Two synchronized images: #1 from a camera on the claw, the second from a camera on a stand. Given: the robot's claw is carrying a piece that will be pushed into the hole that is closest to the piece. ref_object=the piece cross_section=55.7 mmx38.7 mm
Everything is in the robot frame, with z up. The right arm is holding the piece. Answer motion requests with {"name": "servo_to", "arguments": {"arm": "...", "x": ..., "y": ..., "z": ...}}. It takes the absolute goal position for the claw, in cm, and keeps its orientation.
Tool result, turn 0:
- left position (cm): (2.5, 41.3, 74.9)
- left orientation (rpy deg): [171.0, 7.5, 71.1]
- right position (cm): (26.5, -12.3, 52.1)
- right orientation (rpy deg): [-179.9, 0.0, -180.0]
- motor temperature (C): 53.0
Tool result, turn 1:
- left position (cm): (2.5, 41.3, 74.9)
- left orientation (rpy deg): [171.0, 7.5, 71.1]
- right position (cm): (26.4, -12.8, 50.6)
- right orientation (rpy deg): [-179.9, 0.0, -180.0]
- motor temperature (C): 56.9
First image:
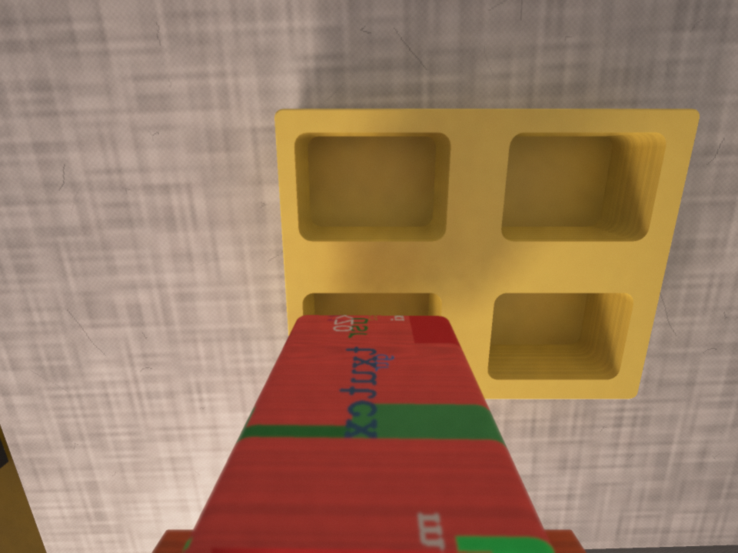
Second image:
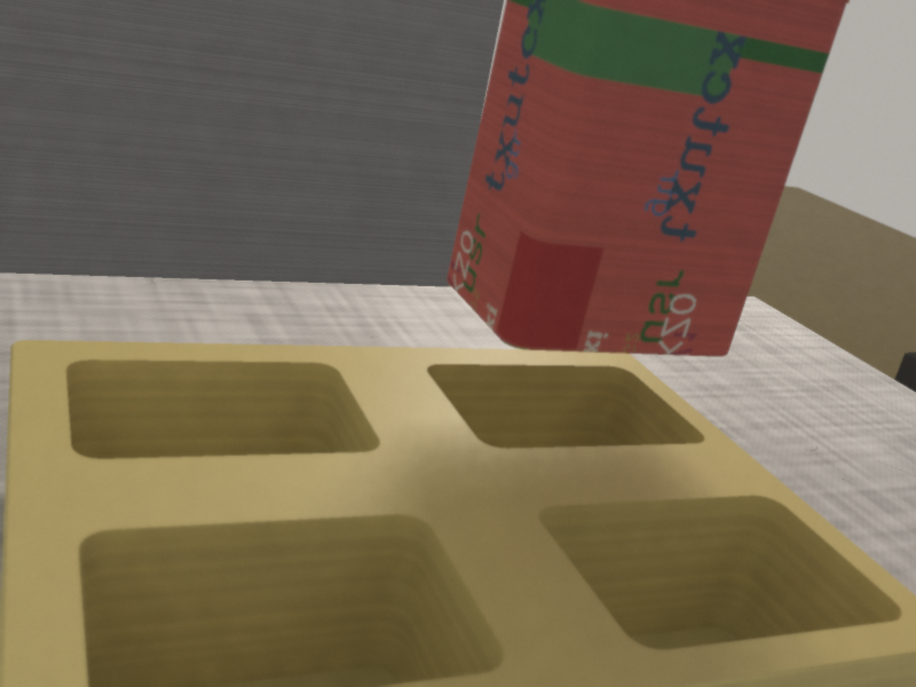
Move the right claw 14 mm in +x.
{"name": "servo_to", "arguments": {"arm": "right", "x": 27.8, "y": -12.8, "z": 50.6}}
